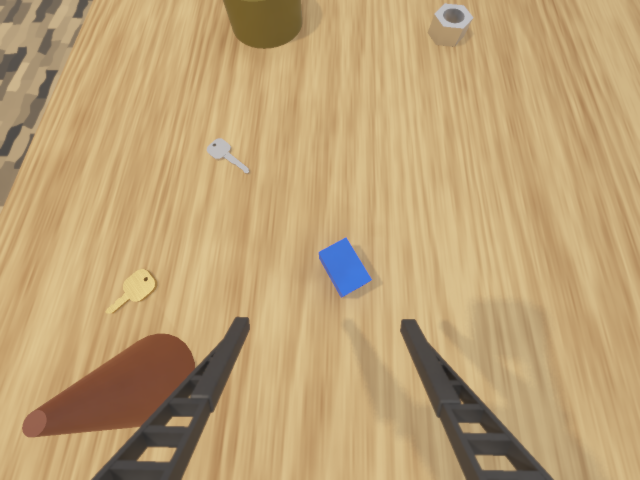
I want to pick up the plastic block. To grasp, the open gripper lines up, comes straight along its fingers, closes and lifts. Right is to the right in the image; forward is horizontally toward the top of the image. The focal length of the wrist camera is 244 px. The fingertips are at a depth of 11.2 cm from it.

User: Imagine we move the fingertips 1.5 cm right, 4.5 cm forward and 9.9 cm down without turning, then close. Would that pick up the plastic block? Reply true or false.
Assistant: true
